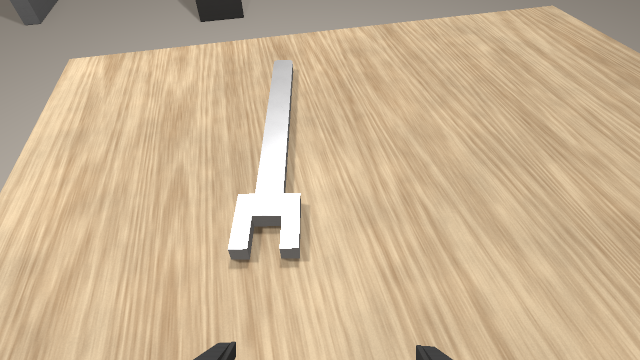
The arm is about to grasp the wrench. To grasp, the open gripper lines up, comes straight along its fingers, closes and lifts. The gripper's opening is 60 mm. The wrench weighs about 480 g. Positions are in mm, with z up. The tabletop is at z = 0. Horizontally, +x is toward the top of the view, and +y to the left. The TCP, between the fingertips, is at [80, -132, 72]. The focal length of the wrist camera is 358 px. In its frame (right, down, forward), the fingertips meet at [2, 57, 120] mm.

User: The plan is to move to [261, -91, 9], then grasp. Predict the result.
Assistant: It's held firmly, and lifts cleanly.
